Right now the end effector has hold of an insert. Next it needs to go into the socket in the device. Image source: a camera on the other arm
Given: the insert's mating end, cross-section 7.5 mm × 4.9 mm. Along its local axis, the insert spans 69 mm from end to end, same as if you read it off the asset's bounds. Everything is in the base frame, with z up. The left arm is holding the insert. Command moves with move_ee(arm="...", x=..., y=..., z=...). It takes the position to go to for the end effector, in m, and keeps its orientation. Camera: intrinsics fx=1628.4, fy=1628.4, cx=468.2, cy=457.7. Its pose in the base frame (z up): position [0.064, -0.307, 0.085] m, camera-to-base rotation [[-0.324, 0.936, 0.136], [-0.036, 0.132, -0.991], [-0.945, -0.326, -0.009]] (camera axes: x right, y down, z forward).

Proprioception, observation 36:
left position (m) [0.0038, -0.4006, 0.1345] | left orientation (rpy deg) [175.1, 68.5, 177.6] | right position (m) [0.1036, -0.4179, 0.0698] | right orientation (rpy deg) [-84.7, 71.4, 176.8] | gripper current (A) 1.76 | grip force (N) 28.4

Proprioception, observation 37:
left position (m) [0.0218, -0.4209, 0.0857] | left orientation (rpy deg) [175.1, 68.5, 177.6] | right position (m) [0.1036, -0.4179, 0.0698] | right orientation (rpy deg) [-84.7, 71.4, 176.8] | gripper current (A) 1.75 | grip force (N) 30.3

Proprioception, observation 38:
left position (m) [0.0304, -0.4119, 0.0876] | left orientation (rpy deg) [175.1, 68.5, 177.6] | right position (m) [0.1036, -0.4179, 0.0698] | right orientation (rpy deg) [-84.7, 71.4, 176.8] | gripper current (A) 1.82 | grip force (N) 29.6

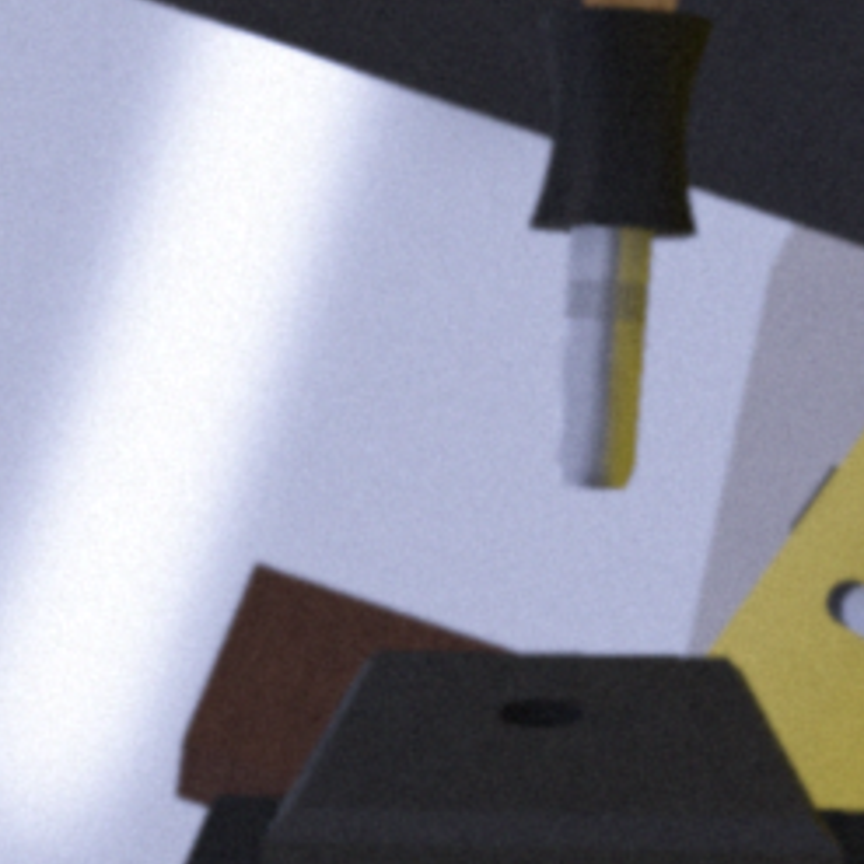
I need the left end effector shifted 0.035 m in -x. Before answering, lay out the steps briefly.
Now at [0.0304, -0.4119, 0.0876]
Move by [-0.0350, 0.0000, 0.0000]
x: 0.0304 - 0.0350 = -0.0046
y: -0.4119 + 0.0000 = -0.4119
z: 0.0876 + 0.0000 = 0.0876
Answer: move_ee(arm="left", x=-0.0046, y=-0.4119, z=0.0876)

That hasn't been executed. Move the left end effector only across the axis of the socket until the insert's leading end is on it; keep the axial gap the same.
move_ee(arm="left", x=0.0314, y=-0.4119, z=0.0905)
